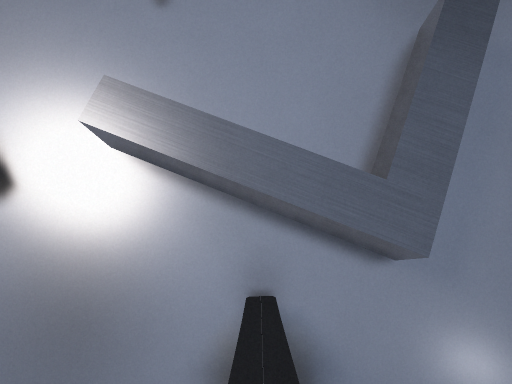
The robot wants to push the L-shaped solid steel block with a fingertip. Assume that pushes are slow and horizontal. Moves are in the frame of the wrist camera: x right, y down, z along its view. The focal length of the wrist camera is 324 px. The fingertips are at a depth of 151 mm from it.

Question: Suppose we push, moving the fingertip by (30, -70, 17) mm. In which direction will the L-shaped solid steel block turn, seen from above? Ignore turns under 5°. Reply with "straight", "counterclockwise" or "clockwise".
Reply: straight
